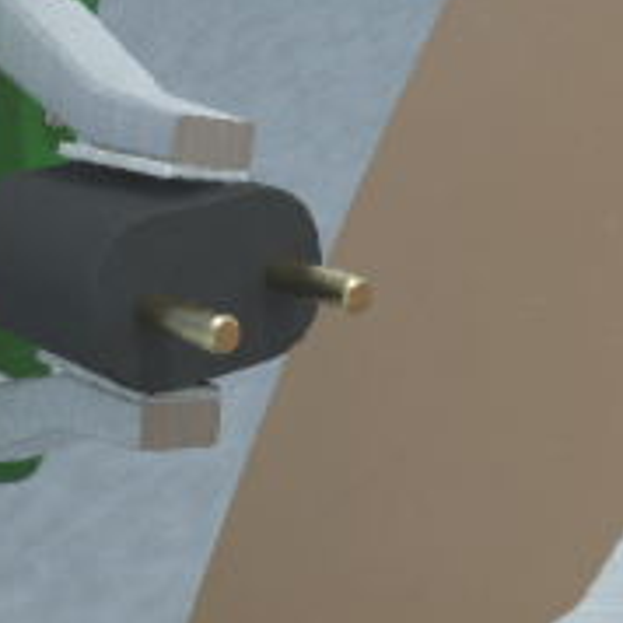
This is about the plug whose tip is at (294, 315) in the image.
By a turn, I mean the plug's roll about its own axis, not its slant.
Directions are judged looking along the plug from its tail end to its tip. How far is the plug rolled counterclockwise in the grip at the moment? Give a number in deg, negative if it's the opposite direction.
-15
